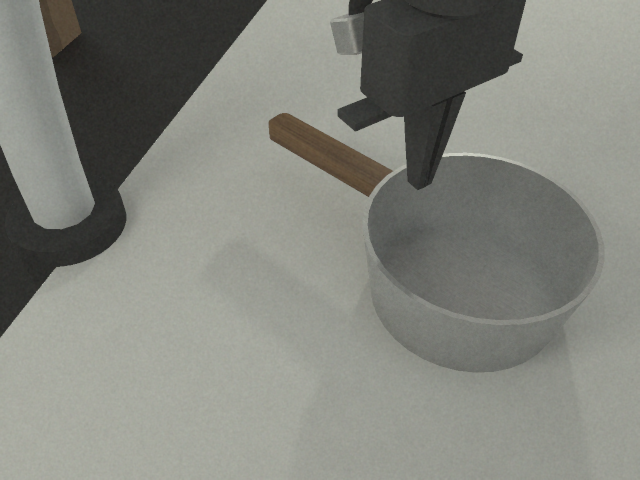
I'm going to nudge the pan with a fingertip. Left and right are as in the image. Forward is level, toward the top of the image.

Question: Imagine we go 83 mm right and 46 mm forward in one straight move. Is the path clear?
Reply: Yes
